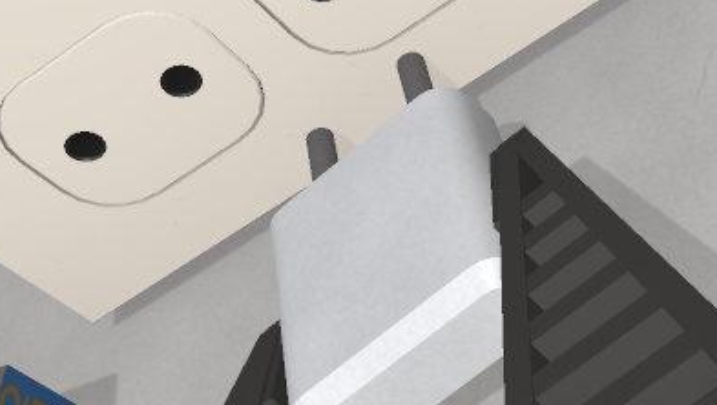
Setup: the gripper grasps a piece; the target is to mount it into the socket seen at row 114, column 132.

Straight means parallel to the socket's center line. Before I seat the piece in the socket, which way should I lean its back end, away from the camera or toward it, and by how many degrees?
Away from the camera, by 2 degrees.
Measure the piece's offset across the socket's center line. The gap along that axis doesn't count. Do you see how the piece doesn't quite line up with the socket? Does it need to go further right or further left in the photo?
It needs to go further left.
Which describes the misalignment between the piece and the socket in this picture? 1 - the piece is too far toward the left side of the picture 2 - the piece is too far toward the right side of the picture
2
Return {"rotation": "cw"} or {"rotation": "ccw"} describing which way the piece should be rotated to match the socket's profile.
{"rotation": "cw"}
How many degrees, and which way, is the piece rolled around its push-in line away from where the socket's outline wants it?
5° counterclockwise.
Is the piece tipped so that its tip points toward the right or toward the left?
Its tip points toward the left.
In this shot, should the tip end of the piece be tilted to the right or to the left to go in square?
It should be tilted to the right.
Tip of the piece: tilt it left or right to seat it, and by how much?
Right by 3°
